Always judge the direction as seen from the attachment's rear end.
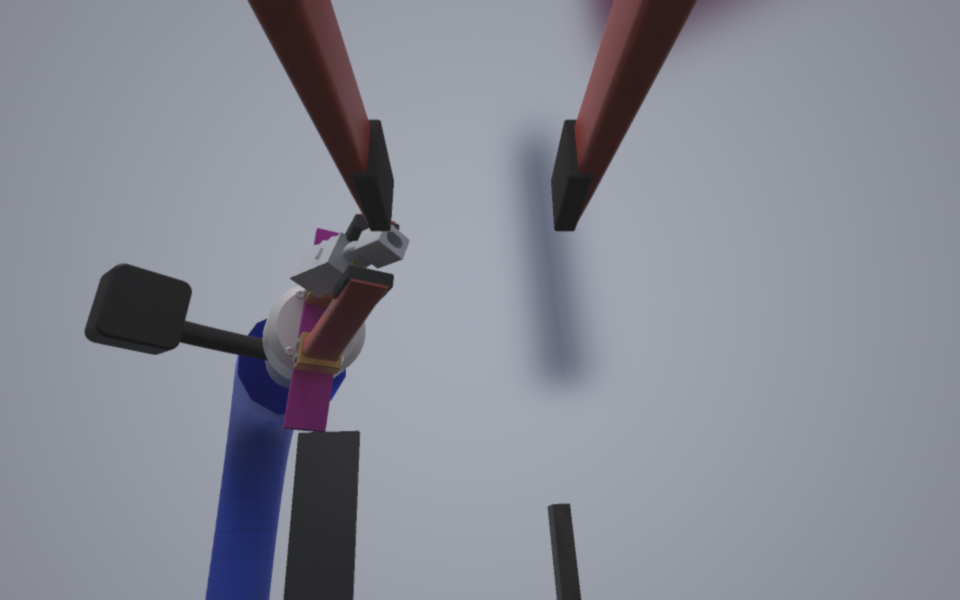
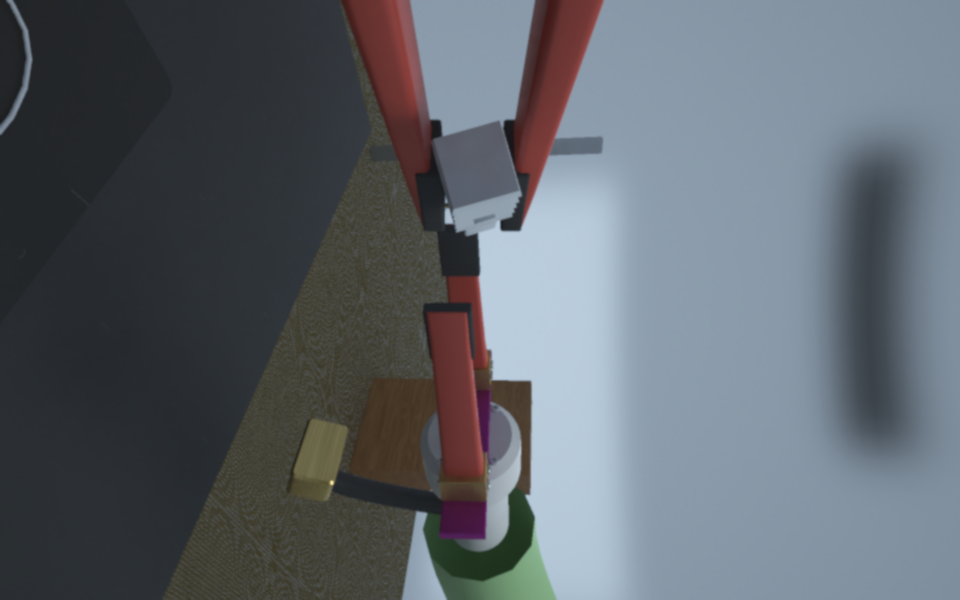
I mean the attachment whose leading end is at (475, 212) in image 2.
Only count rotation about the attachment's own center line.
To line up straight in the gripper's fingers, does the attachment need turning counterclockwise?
No
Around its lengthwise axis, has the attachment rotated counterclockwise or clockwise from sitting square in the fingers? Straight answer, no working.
Counterclockwise
